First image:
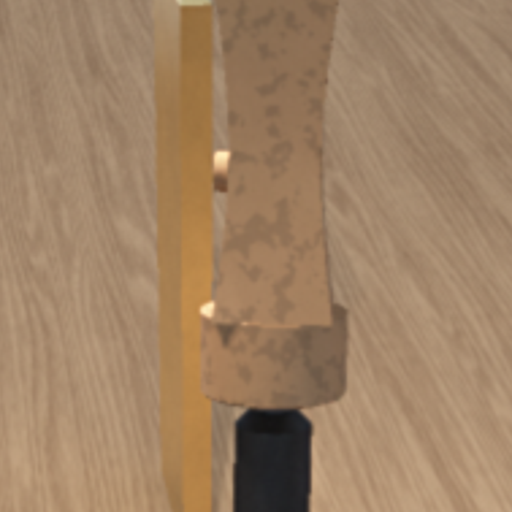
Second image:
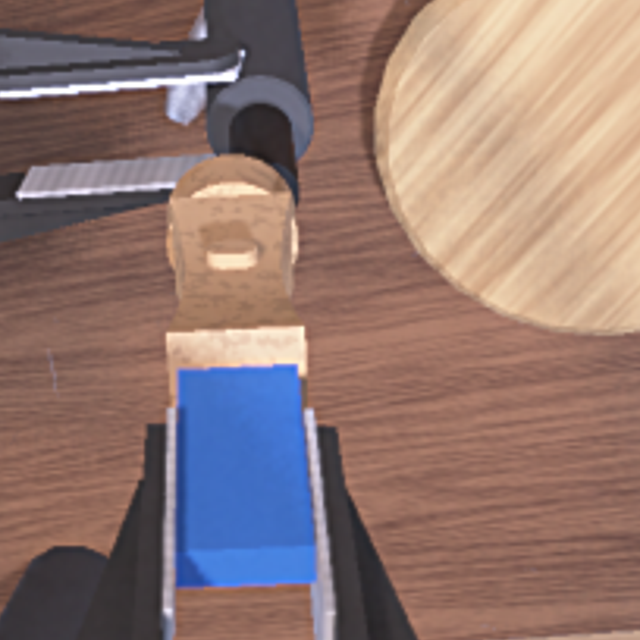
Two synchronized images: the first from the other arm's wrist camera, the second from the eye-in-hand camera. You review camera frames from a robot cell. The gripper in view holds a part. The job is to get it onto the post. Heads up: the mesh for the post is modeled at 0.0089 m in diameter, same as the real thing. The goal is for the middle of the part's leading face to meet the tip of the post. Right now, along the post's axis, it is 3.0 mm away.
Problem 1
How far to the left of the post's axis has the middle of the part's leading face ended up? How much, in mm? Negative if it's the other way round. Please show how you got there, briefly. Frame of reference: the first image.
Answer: Leading end at (273, 391), post at (273, 407)
Gap along the axis ≈ 3.0 mm
Pushed straight on, it lands at (272, 417)
Its miss has a component of 0.6 px left
Scale that way ≈ 8.99 px/mm
Offset = 0.6 / 8.99 = 0.1 mm
Final answer: +0.1
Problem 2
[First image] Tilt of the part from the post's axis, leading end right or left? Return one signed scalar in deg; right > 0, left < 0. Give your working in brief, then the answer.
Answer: Leading end at (273, 391)
30 mm back along its center line: (277, 112)
If it were straight, that would be at (277, 112)
The difference has a component of 0.0 px right
At about 9.59 px/mm, that's 0.0 / 9.59 = 0.0 mm
Its tail end leans asin(0.0 / 30) = 0° that way
Final answer: 0
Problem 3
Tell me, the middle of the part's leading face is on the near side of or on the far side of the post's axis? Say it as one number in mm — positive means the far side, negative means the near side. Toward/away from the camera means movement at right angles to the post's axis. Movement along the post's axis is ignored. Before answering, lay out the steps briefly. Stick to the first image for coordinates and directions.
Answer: The first image: leading end at (273, 391), post at (273, 407)
The second image: leading end at (231, 212), post at (265, 200)
Let g be the gap along the axis, d the offset away from the first image's camera, and s the offset to the right in the first image
s ≈ -0.1 mm
In the first image it looks 1.7 mm out along the axis: 0.97 g + 0.26 d = 1.7
In the second image it looks -4.4 mm across the axis (right is positive): 1.0 d + 0.01 s = -4.4
Solving: g = 2.9 mm, d = -4.4 mm
Final answer: -4.4
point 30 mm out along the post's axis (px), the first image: (277, 137)
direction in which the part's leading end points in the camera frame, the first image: [-0.01, 0.96, 0.29]
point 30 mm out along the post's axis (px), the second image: (274, 308)
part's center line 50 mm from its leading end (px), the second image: (239, 414)
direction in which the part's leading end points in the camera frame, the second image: [0.02, -0.41, 0.91]
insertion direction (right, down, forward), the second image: [0.02, -0.41, 0.91]
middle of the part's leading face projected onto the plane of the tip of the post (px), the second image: (230, 202)
